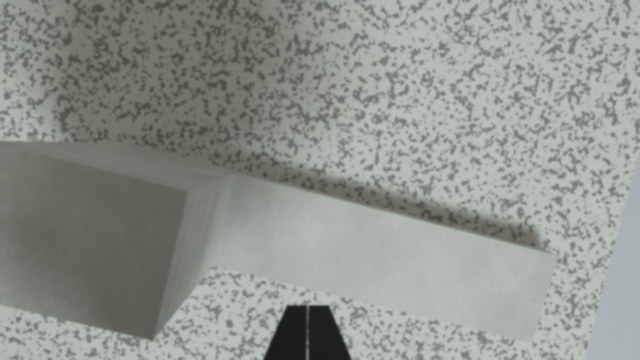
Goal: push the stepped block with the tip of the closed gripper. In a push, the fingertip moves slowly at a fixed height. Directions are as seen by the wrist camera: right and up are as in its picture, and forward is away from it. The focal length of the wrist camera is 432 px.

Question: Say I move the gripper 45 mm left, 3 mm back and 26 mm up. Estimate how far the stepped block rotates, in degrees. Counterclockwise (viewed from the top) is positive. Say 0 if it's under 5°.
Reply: 0

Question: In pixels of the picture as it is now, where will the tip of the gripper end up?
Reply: [131, 214]

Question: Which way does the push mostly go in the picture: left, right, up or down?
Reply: left

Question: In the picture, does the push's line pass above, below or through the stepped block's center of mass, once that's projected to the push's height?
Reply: Through it
